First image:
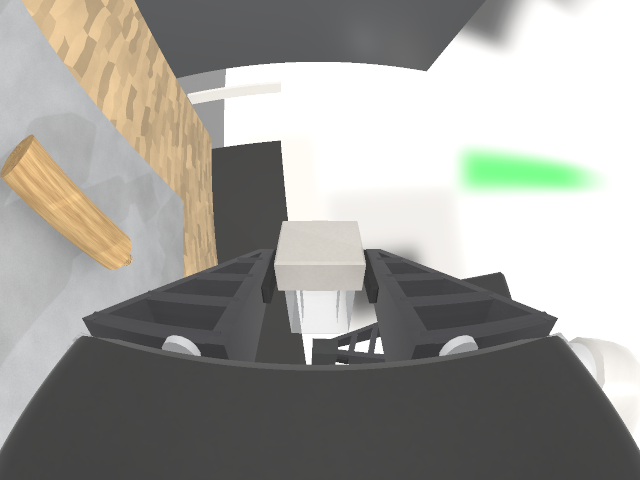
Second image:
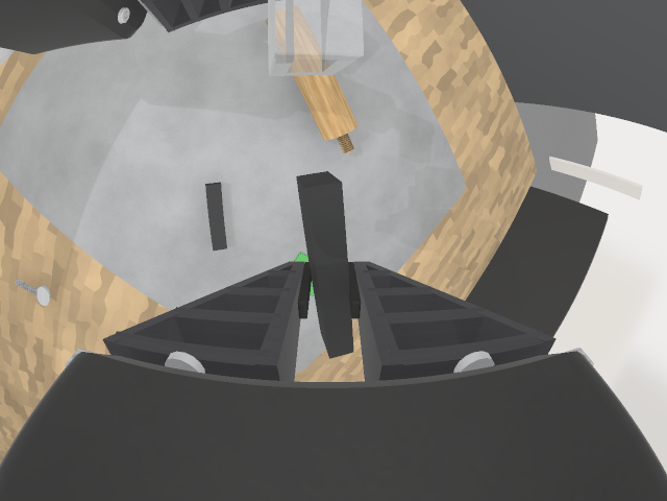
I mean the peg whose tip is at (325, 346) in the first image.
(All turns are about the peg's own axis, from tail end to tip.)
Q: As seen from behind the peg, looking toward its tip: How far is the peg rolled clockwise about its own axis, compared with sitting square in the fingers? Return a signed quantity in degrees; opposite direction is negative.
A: 15

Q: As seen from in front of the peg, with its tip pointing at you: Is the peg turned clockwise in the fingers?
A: No
